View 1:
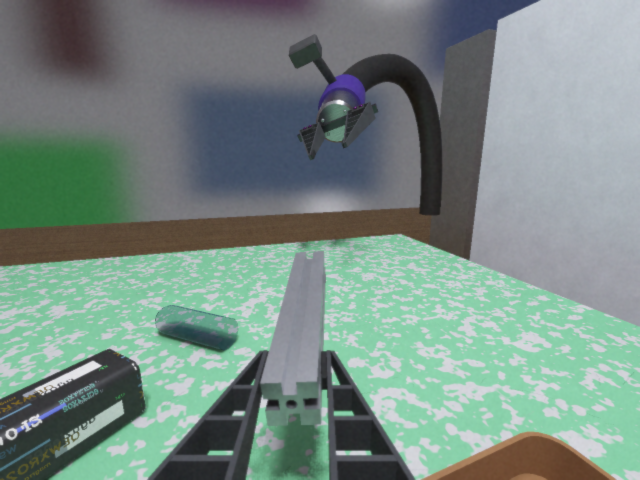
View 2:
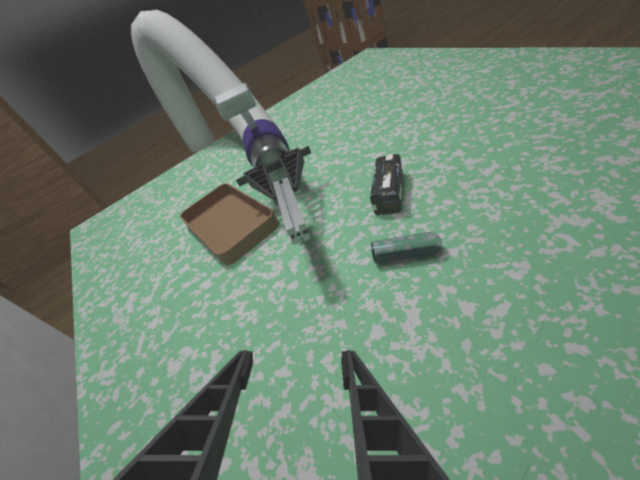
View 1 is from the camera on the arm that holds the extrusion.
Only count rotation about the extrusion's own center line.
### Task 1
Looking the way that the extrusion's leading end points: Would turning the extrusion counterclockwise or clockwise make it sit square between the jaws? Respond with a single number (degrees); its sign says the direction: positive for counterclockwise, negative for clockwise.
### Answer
-4.2
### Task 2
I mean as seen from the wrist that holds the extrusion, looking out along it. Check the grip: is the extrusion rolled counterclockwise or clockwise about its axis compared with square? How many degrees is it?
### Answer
4.2° counterclockwise
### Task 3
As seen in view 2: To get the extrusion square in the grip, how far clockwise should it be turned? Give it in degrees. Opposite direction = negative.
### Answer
-4.2
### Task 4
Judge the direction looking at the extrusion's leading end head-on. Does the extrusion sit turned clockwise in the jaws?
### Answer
Yes
